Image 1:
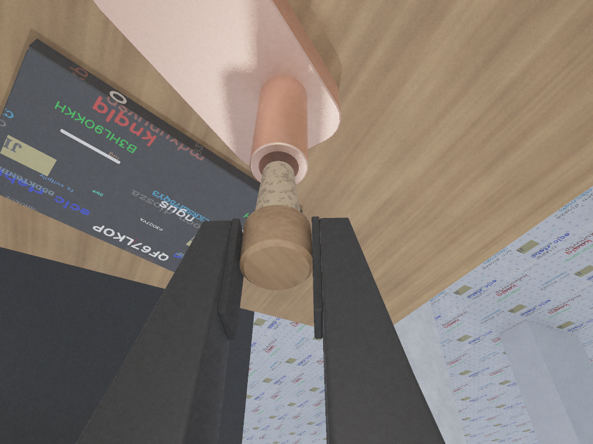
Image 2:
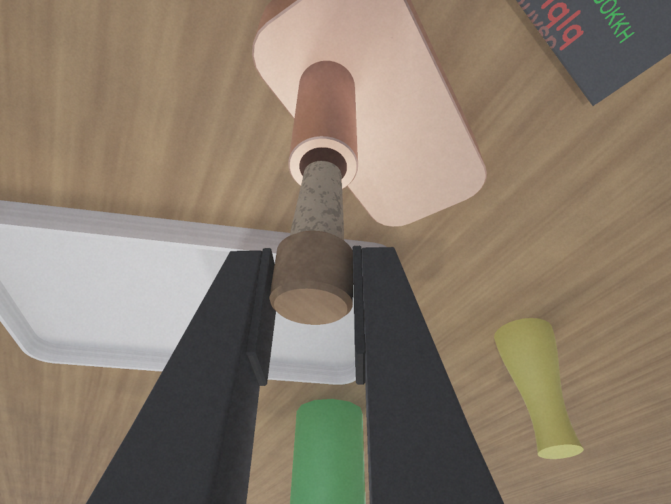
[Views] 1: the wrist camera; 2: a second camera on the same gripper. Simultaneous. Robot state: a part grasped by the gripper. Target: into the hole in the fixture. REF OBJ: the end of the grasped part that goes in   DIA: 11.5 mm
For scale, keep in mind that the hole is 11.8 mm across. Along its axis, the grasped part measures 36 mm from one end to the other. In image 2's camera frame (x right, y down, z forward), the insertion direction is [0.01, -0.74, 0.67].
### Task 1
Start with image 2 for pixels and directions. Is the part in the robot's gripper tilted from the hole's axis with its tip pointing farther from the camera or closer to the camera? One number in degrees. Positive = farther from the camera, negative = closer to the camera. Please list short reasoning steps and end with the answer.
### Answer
If it were straight, the part would be seen about 38° from end-on
It's seen about 44° from end-on
Its rear end leans 44 - 38 = 6° farther from the camera, so its tip points closer to the camera
Final answer: -6
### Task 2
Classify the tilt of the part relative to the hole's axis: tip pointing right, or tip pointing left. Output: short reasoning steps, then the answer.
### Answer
Tip at [322, 175]
30 mm back along its center line: [313, 280]
If it were straight, that would be at [318, 271]
The difference has a component of 4.5 px left
At about 5.06 px/mm, that's 4.5 / 5.06 = 0.9 mm
Its rear end leans asin(0.9 / 30) = 2° that way, so its tip points right
Final answer: Right
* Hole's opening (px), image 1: [278, 167]
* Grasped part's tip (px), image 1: [278, 174]
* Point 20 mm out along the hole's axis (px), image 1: [275, 217]
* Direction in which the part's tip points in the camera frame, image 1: [-0.03, -0.66, 0.75]
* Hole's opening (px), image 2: [323, 167]
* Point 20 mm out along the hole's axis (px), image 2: [320, 224]
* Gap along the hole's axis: 3.1 mm
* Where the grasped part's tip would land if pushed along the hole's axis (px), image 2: [323, 167]
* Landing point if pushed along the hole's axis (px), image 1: [278, 167]
